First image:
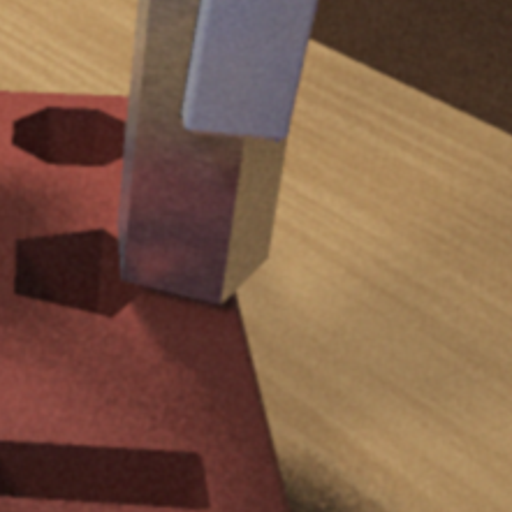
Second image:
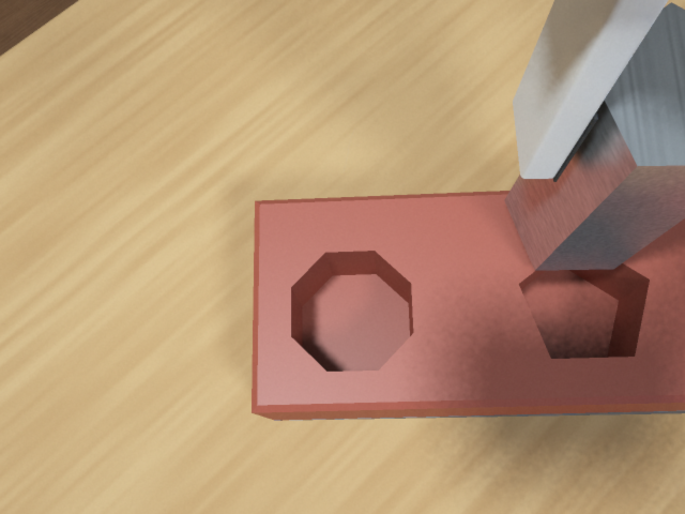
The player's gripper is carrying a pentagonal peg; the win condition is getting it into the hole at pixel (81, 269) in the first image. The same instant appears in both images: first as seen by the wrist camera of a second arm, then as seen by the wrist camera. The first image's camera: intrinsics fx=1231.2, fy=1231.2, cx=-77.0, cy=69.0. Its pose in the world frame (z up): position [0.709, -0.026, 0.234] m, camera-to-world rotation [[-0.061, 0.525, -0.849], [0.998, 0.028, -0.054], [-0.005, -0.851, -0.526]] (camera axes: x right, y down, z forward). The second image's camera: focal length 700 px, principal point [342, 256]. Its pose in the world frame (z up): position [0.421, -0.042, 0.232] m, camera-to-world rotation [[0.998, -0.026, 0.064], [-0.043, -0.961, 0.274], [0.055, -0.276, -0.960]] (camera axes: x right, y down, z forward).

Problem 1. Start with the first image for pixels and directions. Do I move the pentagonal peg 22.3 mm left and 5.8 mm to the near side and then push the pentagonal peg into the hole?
Not yet. Tilt the pentagonal peg's tail end 3° to the far side, pivoting on its tip. Then make that move, and guide it straight in.
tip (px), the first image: [185, 254]
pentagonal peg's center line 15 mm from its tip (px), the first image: [192, 198]
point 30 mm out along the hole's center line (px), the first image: [90, 150]
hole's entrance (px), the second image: [586, 302]
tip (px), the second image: [568, 218]
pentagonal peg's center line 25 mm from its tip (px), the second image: [600, 183]
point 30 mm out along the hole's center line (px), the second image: [622, 274]
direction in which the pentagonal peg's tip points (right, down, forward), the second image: [0.01, 0.28, 0.96]
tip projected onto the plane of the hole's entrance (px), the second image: [565, 222]
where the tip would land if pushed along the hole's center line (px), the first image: [184, 266]
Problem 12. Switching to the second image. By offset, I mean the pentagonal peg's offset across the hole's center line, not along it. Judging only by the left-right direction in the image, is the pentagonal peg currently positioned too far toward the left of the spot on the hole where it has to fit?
Yes
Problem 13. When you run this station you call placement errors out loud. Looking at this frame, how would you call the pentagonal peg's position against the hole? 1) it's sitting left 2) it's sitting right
1
